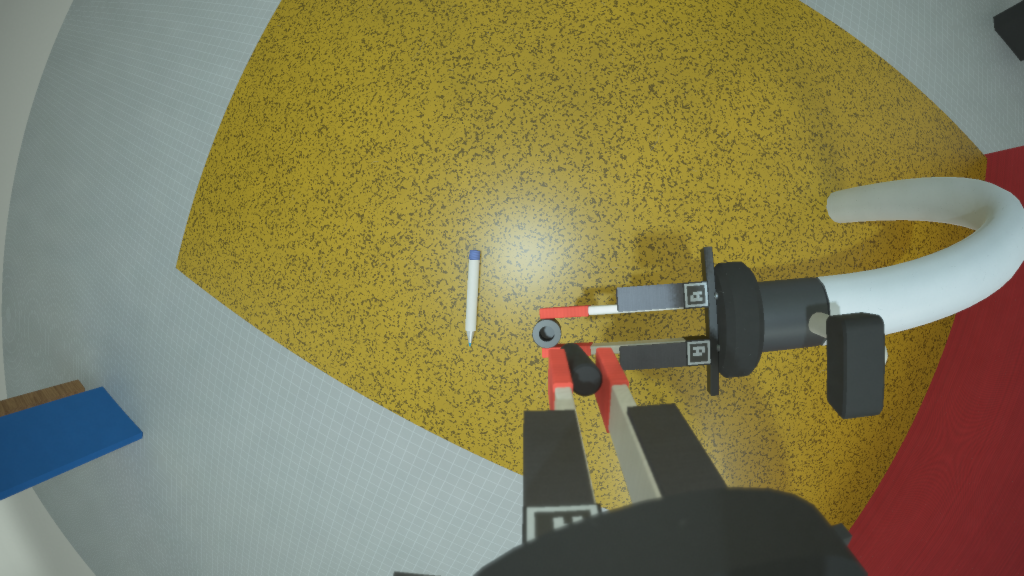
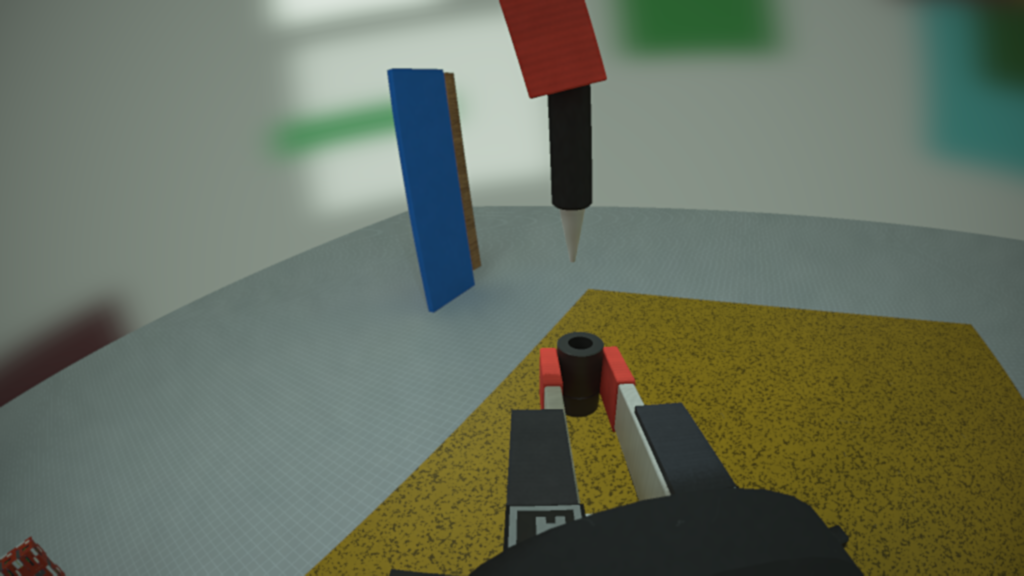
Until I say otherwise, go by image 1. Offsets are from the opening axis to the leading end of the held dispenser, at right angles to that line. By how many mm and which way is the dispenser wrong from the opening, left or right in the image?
13 mm right
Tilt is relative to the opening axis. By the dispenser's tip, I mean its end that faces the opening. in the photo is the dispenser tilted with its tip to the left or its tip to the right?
left
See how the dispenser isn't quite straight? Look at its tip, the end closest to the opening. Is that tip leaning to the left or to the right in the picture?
Left
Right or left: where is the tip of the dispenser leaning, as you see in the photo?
left
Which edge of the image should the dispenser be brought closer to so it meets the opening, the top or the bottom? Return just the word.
top
